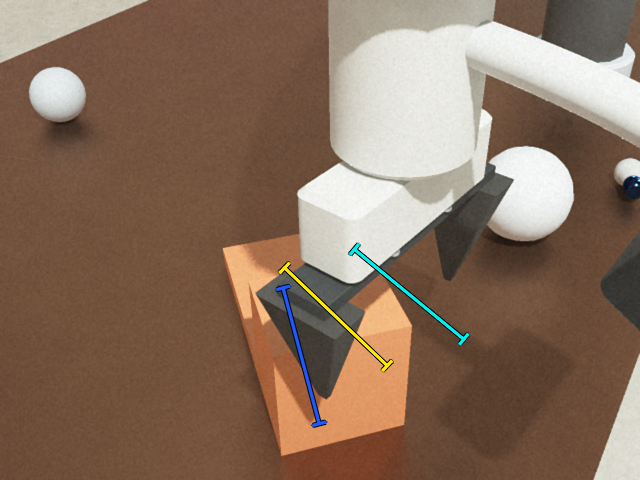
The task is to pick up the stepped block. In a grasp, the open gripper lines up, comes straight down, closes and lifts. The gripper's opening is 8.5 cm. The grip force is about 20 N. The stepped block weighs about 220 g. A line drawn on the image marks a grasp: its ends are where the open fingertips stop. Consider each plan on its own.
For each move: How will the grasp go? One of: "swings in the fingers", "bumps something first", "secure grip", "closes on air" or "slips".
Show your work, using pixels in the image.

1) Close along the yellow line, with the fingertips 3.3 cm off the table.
Open fingertips: (284, 267) and (387, 365)
Way in: a finger hits the stepped block at (386, 317).
Answer: bumps something first

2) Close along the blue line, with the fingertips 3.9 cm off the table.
Open fingertips: (283, 287) and (319, 423)
Way in: clear.
The fingers overlap it by 2.4 cm from their tips.
Width at the pads: 4.8 cm
Once gripped, the pads press on it head-on.
Weight: about 220 g
Center of mass: (316, 336), 2.5 cm horizontally from the middle of where it's gripped
The pads can hold that.
Answer: secure grip
